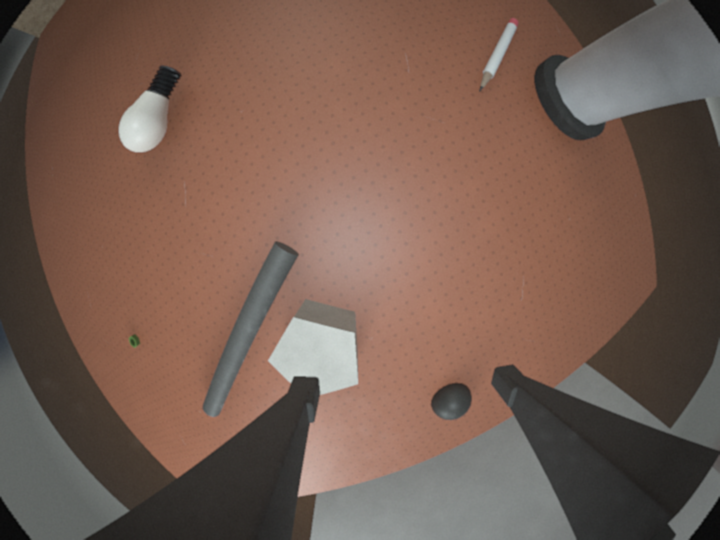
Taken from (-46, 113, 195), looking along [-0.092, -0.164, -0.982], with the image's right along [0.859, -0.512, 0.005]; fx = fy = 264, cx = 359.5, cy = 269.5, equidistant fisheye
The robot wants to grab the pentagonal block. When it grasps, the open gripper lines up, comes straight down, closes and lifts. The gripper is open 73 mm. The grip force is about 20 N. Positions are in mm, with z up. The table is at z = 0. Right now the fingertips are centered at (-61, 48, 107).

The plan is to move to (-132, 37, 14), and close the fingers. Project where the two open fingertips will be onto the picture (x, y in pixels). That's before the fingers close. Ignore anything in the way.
(271, 360) and (361, 363)

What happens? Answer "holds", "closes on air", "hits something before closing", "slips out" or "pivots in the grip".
holds
